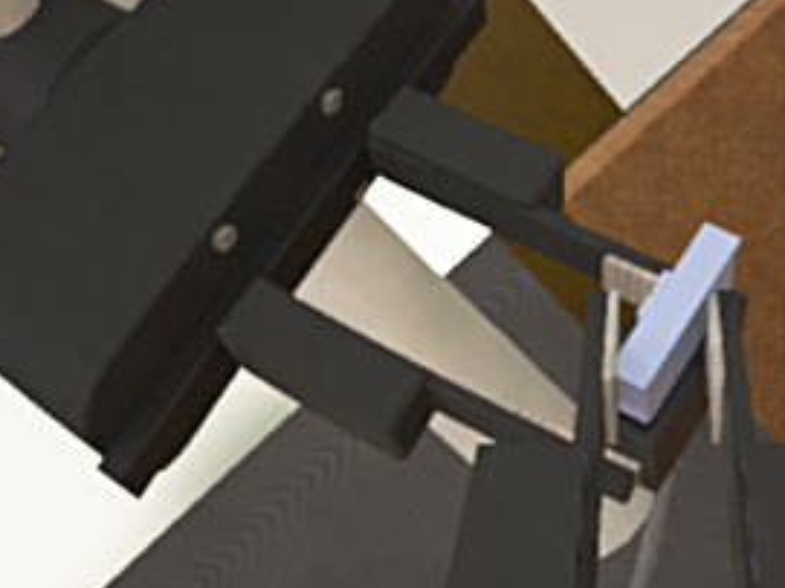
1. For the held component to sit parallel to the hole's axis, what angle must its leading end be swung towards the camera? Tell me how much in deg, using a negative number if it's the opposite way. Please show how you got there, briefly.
If it were straight, the held component would be seen about 26° from end-on
It's seen about 26° from end-on
Its tail end leans 26 - 26 = 0°
Answer: 0

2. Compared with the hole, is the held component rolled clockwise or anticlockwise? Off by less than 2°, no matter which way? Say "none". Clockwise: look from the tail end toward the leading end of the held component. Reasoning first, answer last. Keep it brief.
Across its leading end, its midline runs from (661, 340) to (691, 356)
Matched to the hole, that would run from (661, 340) to (691, 356)
So it's rolled about 0°
Answer: none

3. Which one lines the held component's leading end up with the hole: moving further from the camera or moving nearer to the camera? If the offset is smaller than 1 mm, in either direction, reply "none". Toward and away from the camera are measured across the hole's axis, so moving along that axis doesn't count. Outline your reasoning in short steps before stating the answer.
Leading end at (676, 348), hole at (676, 355)
Gap along the axis ≈ 2.7 mm
Pushed straight in, it lands at (676, 355)
Its miss has a component of 0.1 px further from the camera
Scale that way ≈ 5.6 px/mm
Offset = 0.1 / 5.6 = 0.0 mm
Answer: none

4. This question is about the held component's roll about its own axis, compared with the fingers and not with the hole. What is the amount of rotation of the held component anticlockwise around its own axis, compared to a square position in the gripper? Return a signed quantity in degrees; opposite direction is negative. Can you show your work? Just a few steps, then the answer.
Across its leading end, its midline runs from (661, 340) to (691, 356)
Square in the fingers, that would run from (658, 348) to (693, 348)
So it's rolled about 30° clockwise
Answer: -30

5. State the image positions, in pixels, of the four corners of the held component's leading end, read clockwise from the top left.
(702, 276), (731, 290), (648, 425), (617, 408)

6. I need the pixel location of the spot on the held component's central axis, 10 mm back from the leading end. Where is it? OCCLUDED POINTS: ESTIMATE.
(676, 318)

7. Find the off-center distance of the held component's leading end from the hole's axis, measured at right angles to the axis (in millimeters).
0.0
